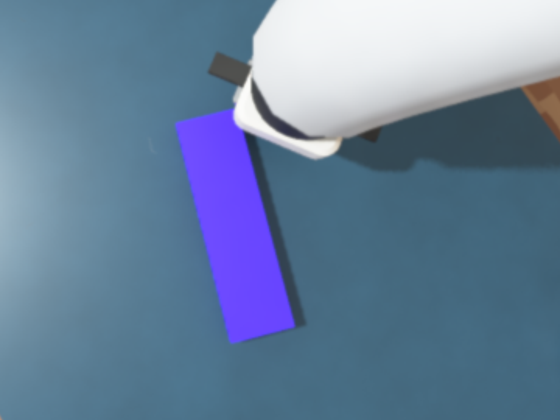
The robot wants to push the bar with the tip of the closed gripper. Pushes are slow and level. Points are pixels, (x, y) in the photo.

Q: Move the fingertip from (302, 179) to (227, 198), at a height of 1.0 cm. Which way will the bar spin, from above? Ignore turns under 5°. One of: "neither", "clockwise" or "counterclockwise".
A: counterclockwise
